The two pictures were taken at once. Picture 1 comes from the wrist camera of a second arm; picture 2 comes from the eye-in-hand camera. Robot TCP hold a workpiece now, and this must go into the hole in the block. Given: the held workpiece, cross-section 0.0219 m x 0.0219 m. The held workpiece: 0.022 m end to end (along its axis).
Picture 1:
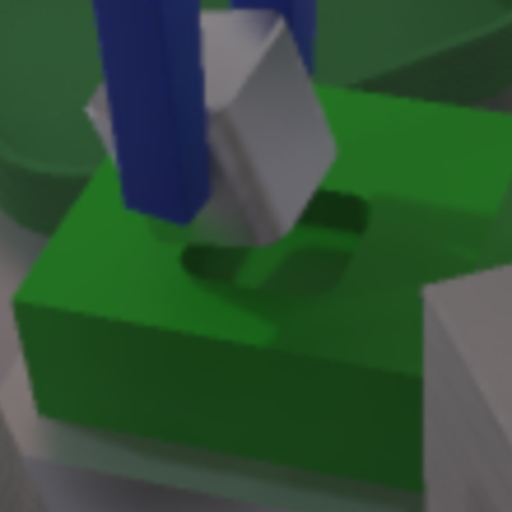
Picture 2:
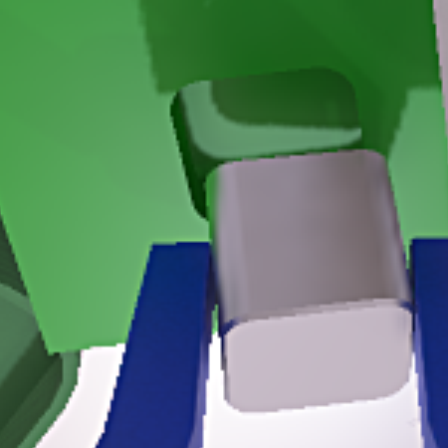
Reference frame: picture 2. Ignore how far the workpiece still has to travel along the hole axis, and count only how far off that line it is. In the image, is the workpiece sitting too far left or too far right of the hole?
Right
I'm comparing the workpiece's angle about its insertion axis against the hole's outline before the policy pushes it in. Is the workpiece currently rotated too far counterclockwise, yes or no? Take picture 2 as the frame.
No.
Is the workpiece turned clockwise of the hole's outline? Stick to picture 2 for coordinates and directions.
Yes.
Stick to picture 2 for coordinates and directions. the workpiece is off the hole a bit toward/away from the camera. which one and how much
away, 2.3 mm
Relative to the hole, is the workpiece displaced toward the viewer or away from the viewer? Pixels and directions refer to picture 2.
Away from the viewer
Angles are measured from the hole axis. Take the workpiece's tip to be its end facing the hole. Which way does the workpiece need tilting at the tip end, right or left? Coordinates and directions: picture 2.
Right
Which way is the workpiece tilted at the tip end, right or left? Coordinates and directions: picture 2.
Left
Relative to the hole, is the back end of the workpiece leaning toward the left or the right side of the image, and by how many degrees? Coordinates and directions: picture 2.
Toward the right side, 7 degrees
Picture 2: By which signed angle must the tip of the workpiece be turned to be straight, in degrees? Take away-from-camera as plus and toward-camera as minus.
+15°
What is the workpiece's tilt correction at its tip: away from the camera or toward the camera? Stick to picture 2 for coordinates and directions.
The tip needs 15° away from the camera.
